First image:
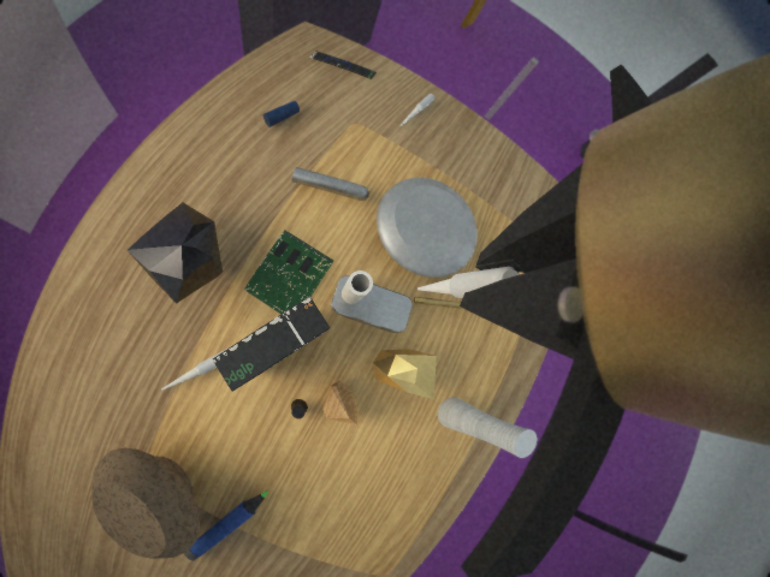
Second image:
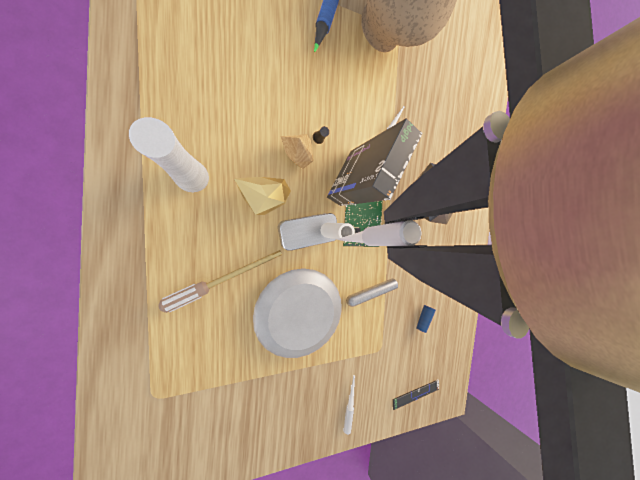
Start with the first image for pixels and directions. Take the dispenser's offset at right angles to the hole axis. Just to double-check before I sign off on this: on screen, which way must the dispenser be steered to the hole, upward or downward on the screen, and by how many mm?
Upward, 10.8 mm

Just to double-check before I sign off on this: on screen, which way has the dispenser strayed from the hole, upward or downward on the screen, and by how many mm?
Downward, 10.8 mm

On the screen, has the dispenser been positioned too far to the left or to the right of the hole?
It has been positioned too far to the right.

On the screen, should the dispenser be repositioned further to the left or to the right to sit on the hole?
It should be repositioned further to the left.

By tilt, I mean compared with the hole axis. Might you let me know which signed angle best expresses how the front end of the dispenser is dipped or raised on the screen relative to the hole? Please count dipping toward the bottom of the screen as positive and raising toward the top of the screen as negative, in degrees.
-8.4°

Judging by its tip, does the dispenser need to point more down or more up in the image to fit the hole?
down

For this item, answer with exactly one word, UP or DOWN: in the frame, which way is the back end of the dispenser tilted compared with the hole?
DOWN

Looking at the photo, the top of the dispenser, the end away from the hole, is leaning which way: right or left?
right

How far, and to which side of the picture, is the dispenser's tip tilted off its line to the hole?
1.8° to the left
